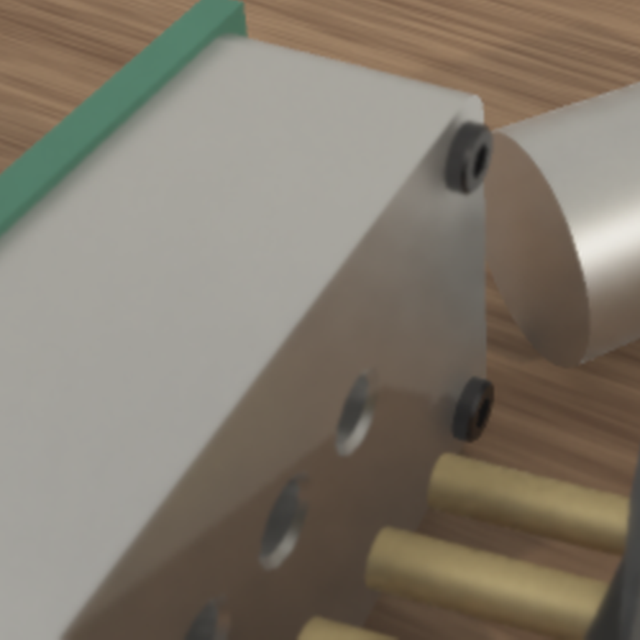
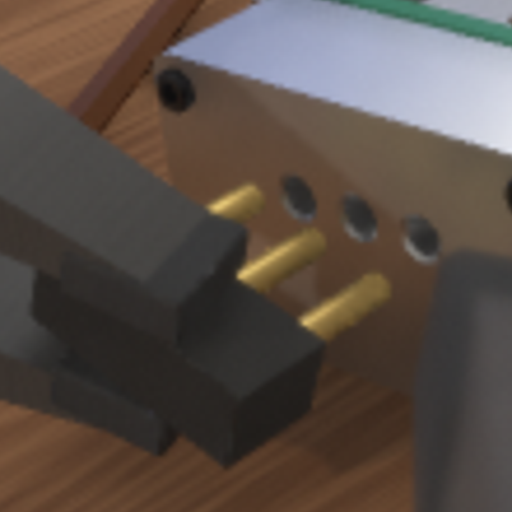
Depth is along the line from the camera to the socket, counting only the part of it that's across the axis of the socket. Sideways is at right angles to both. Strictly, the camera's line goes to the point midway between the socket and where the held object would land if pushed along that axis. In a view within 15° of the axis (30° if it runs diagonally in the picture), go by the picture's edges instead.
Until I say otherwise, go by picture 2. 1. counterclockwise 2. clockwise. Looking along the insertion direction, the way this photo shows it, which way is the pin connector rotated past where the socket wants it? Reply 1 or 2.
2
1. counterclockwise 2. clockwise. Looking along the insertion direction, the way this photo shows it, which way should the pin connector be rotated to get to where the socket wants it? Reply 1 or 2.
1
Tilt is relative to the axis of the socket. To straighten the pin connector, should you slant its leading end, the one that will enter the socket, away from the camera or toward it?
toward
